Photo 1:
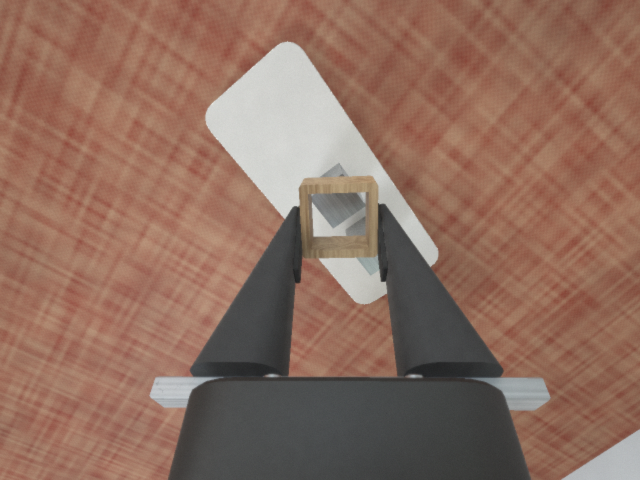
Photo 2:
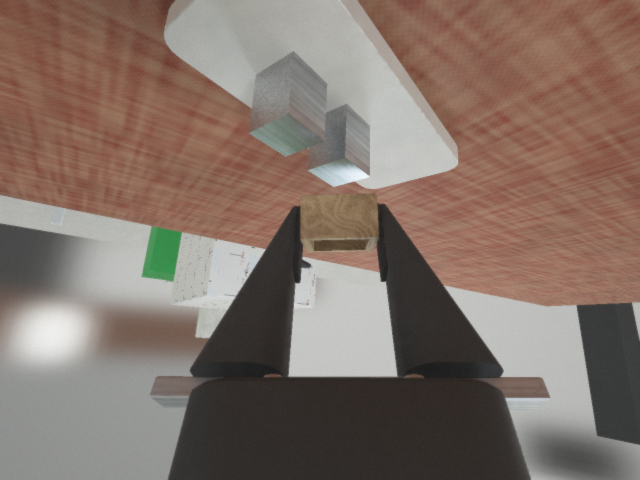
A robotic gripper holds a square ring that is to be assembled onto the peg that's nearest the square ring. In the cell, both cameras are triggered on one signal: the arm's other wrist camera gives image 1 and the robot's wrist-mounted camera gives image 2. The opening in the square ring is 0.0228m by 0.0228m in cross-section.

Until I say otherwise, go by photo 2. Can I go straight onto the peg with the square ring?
Not yet. Tilt the square ring's back end 3° left and 4° towards the camera, pivoting on its leading end. Turn it 35° counterclockwise, as seen from its back end. Then push it straight on.
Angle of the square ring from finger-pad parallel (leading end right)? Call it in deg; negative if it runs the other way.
0
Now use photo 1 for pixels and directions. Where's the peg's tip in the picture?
(337, 202)
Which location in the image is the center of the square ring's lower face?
(338, 211)
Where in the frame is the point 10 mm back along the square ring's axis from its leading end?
(338, 217)
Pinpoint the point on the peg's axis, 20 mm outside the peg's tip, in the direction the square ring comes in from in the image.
(340, 216)
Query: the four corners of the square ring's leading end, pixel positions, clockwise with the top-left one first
(302, 177), (373, 175), (372, 242), (306, 243)
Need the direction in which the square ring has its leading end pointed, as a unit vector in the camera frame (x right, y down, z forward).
[0.05, -0.34, 0.94]
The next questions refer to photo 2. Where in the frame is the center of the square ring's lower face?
(338, 205)
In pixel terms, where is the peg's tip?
(338, 173)
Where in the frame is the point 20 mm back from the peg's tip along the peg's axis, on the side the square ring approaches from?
(337, 216)
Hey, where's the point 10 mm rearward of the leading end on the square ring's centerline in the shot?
(339, 228)
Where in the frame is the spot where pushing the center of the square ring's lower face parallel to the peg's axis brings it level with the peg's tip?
(339, 174)
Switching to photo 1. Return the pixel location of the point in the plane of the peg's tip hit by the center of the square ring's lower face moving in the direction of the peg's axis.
(336, 200)
